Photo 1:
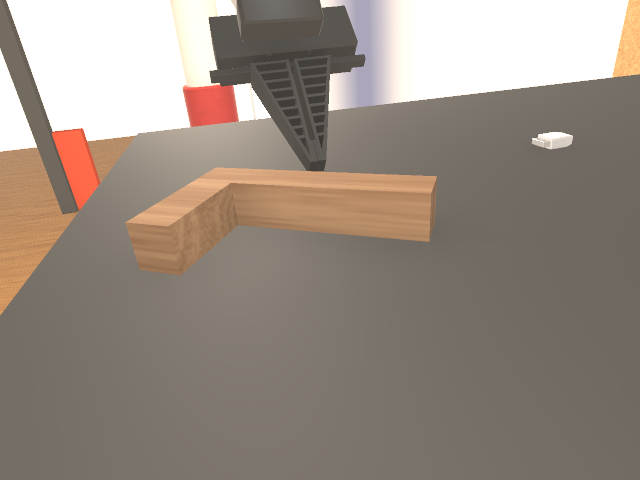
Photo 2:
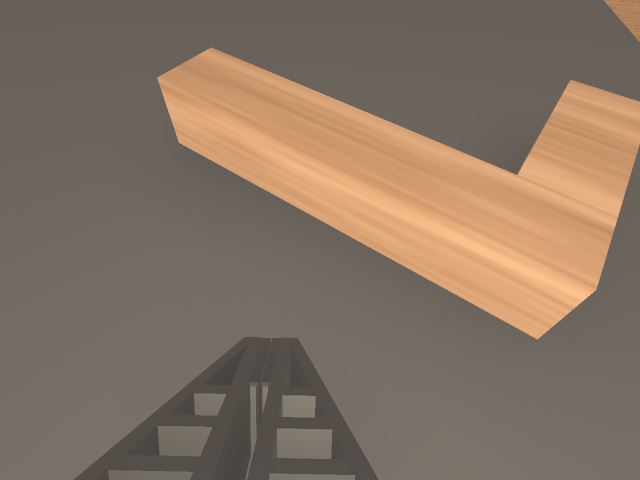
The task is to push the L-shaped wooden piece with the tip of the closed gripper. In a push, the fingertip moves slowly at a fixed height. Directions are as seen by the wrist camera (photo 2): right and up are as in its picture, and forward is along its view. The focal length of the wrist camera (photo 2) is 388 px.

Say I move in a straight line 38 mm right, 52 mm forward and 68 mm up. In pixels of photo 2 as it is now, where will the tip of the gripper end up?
(392, 141)

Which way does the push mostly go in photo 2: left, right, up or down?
up

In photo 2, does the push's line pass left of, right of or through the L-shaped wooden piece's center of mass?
Left of it

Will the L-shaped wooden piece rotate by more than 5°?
Yes.

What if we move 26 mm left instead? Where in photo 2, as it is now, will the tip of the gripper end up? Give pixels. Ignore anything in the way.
(160, 367)

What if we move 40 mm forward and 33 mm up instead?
(286, 232)

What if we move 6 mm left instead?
(247, 369)

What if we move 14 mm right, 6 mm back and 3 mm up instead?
(332, 362)
